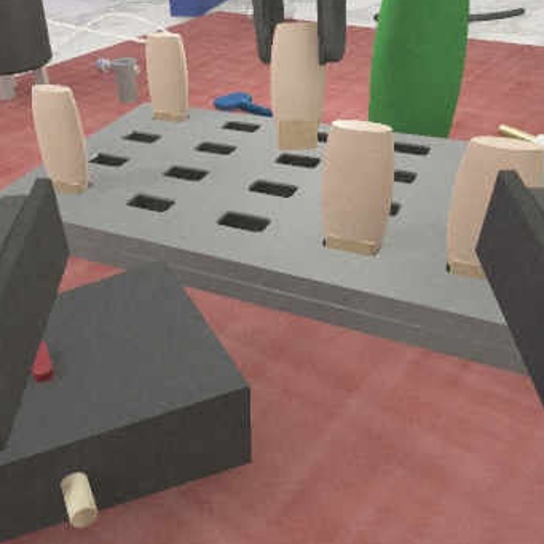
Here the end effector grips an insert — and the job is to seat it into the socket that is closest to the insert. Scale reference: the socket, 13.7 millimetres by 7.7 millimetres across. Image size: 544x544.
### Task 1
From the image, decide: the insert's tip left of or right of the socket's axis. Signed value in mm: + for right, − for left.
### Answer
-0.4

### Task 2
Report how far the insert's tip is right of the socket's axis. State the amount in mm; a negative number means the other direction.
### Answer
-0.4

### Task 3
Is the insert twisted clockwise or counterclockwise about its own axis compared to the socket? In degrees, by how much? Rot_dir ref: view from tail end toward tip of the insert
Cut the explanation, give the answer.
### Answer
28° counterclockwise

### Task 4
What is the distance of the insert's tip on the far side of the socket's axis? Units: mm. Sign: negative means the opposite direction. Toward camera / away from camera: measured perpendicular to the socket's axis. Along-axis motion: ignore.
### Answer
-1.6

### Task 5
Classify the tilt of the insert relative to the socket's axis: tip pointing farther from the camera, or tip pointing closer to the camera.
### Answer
Closer

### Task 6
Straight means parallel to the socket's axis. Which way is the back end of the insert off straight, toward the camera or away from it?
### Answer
Away from the camera, by 16°.

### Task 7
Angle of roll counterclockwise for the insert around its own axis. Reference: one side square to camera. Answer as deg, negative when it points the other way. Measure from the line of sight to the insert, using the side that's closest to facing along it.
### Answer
+8

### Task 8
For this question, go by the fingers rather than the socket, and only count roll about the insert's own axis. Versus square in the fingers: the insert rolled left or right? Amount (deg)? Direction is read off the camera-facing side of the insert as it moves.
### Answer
28° right

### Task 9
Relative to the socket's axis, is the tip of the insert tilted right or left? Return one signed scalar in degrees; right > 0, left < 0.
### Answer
+1

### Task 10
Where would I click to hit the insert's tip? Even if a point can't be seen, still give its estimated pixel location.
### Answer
[296, 148]

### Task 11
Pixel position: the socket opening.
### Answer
[298, 160]

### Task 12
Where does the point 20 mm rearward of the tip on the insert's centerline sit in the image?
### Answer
[297, 87]

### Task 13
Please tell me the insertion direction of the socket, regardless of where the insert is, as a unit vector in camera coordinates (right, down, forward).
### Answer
[0.06, 0.84, 0.53]

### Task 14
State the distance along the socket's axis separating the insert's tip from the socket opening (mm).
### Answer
5.2

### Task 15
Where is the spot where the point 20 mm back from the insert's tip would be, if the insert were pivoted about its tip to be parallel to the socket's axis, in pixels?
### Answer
[298, 90]

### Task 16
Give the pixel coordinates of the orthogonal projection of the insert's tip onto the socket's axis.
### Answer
[298, 146]

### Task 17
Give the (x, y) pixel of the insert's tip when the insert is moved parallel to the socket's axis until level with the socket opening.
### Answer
[296, 162]

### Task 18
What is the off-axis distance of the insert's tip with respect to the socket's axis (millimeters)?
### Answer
1.6

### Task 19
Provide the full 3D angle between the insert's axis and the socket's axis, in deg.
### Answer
16
